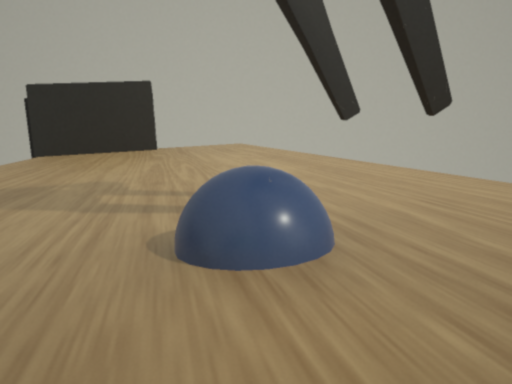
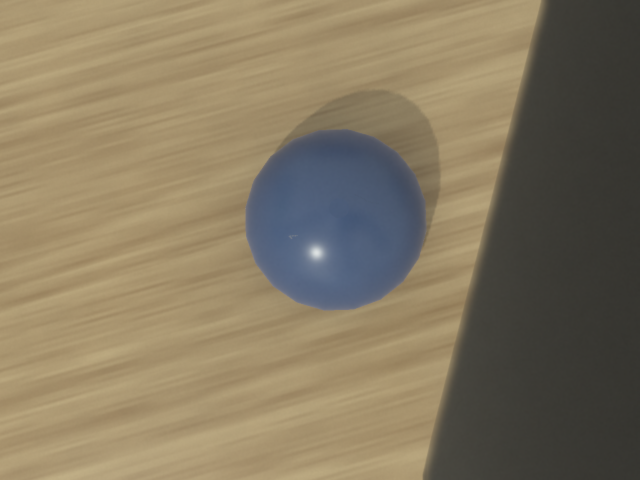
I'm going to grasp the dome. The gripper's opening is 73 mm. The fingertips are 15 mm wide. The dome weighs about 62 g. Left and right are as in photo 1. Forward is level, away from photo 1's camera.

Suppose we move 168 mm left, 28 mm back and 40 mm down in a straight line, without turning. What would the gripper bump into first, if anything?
The dome
